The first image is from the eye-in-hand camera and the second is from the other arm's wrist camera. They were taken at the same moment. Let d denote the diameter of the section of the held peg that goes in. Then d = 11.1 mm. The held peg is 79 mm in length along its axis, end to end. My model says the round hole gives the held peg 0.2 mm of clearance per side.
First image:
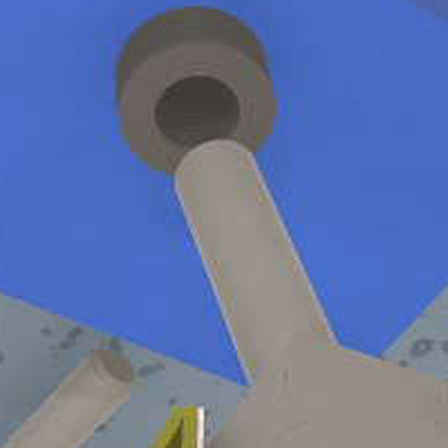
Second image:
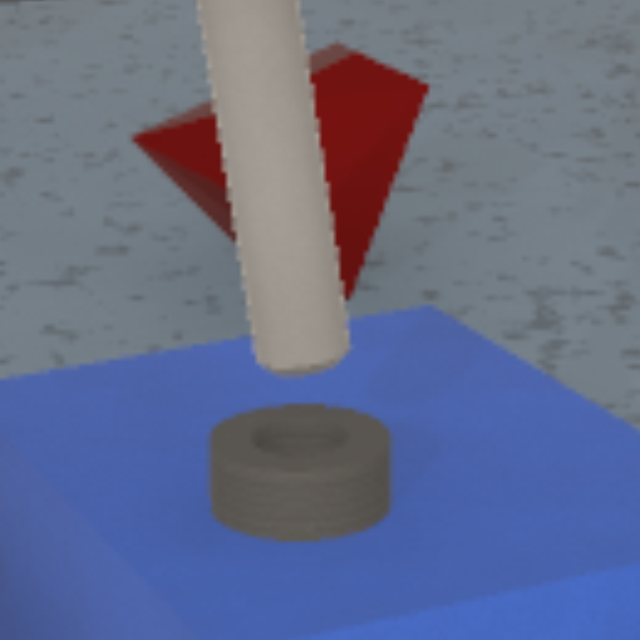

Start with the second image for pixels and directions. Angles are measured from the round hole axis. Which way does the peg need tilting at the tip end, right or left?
Left
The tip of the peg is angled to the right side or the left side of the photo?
It is angled to the right side.
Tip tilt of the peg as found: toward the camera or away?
As found, the tip is tilted 3.3° toward the camera.
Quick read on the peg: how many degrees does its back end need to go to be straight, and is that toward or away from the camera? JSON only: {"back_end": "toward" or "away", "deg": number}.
{"back_end": "toward", "deg": 3.3}
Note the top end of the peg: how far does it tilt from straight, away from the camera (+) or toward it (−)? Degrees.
3.3°
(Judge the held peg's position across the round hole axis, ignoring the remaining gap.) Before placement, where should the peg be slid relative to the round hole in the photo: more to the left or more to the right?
It should be slid more to the left.
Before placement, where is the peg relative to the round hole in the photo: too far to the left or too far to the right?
It's too far to the right.
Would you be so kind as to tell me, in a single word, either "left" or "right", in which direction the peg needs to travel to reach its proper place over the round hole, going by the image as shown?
left
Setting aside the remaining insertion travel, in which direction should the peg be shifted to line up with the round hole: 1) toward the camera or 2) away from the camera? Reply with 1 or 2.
1
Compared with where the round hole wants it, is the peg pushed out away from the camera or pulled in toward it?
Pushed out
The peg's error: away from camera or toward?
Away from the camera.
